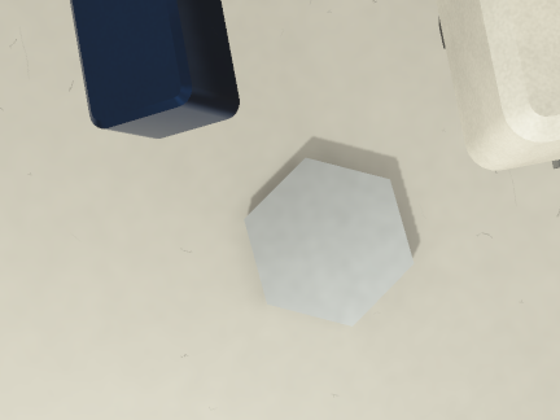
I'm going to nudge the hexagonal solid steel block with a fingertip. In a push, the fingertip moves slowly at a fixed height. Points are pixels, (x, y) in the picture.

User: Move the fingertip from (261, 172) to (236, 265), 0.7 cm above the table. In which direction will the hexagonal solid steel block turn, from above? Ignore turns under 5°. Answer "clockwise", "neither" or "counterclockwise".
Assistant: counterclockwise
